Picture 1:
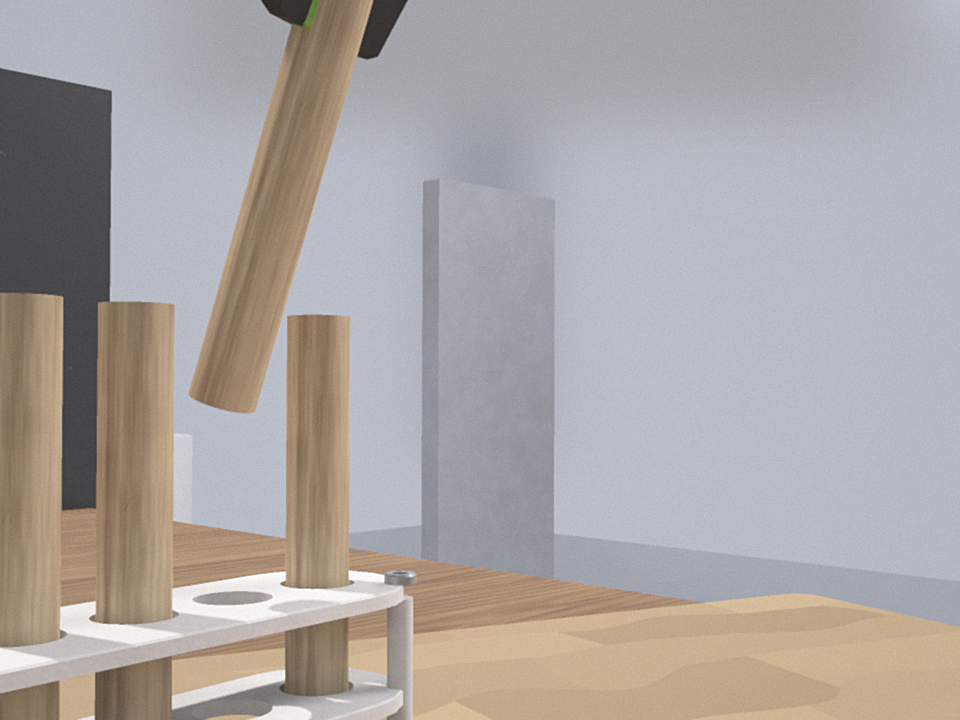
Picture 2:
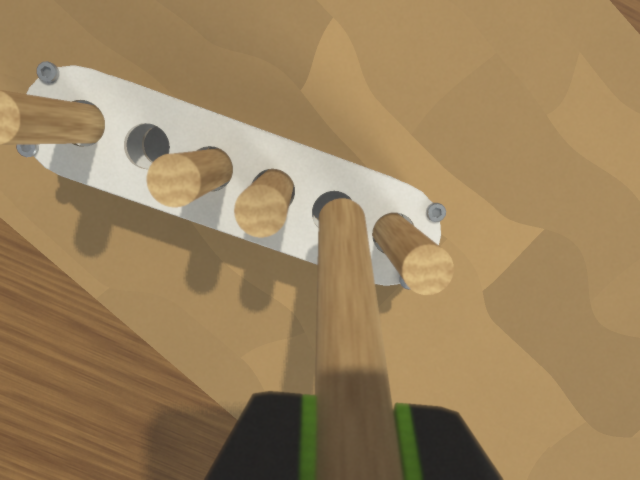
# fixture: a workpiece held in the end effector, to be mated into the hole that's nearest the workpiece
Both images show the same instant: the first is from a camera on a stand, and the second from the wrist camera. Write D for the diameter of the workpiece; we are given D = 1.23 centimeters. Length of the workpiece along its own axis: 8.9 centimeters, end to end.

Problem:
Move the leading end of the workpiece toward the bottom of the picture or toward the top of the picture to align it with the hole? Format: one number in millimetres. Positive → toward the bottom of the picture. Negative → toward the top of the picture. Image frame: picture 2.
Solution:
3

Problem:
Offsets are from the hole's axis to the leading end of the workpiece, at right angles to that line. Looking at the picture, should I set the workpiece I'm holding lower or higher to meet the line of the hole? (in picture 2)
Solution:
lower

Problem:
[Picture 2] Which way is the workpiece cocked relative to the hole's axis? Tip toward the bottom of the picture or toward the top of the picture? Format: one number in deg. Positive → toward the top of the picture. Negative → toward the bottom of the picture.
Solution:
18.4

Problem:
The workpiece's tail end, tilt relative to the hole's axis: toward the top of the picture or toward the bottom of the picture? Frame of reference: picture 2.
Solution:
Down

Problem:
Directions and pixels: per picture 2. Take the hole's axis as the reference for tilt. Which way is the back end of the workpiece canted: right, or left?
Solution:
It's canted left.

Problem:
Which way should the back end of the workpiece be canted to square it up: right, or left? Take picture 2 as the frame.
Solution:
It should be canted right.
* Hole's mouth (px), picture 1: (233, 598)
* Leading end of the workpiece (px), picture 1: (222, 402)
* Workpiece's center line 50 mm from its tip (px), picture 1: (297, 136)
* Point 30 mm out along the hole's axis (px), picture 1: (234, 432)
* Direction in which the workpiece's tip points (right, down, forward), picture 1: [-0.29, 0.95, 0.11]
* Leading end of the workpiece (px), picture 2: (341, 219)
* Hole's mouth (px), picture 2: (333, 212)
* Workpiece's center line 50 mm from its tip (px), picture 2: (349, 340)
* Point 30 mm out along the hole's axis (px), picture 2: (339, 226)
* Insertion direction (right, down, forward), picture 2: [-0.03, -0.17, 0.98]
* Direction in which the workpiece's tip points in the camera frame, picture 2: [0.01, -0.48, 0.88]
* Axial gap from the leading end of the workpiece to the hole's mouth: 35 mm
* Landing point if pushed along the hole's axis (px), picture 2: (334, 204)
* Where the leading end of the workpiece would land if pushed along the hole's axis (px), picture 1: (220, 596)
